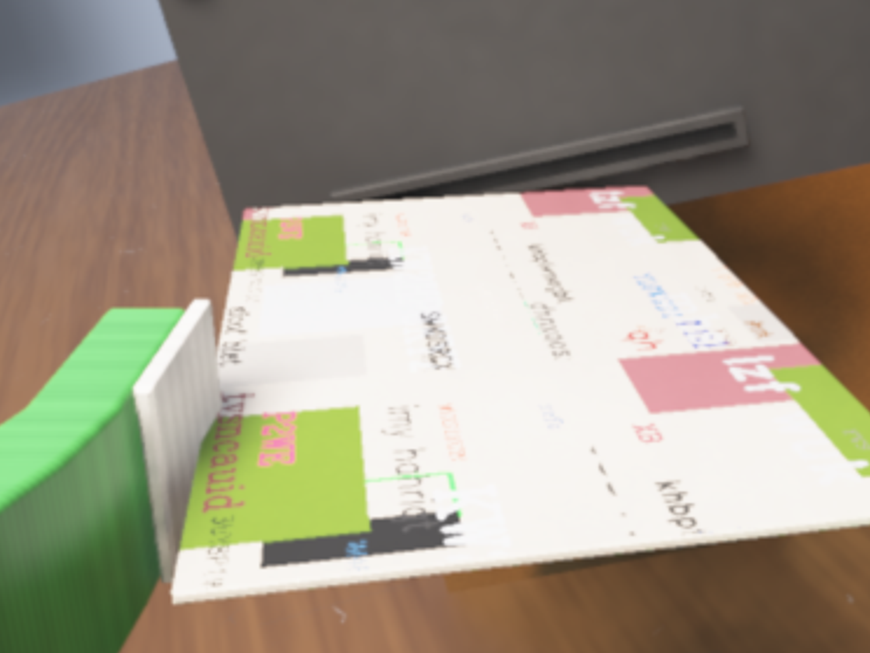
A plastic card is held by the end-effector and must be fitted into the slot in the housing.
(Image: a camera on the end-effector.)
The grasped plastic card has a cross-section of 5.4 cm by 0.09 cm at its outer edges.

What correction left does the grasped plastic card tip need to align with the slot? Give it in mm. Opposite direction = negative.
-10.6

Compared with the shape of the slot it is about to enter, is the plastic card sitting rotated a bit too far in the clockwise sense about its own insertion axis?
Yes

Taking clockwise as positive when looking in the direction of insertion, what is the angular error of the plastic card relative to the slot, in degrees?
12°

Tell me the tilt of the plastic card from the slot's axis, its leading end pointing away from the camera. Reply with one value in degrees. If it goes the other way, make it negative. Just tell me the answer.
+4

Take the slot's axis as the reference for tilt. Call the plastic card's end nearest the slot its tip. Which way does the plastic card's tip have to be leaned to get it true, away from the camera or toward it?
Toward

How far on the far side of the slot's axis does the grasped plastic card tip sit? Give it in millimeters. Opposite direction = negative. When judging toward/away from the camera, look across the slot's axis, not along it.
+5.0
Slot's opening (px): [538, 171]
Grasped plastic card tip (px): [451, 200]
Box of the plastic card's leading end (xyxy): [256, 186, 635, 215]
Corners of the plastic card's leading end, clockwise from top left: [256, 208], [635, 186], [635, 193], [256, 215]
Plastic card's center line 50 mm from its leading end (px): [508, 344]
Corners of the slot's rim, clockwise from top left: [343, 203], [734, 121], [737, 137], [347, 219]
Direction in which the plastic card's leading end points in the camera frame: [-0.19, -0.30, 0.93]
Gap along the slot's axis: 5.6 mm
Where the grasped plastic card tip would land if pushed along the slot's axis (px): [455, 188]
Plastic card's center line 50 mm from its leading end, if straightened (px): [399, 362]
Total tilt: 12 degrees
